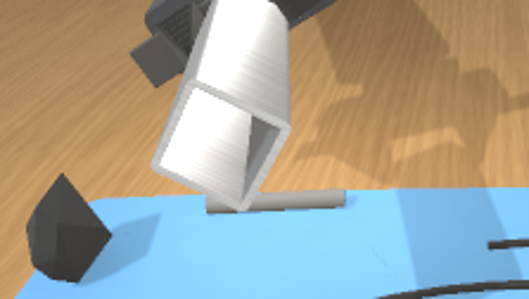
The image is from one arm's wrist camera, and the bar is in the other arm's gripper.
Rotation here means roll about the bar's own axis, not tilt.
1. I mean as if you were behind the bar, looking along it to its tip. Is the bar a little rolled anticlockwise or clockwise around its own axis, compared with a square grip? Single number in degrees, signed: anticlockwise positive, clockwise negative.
-31.7
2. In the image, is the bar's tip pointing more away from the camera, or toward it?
toward
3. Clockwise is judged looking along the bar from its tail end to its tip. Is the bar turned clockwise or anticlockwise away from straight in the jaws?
clockwise
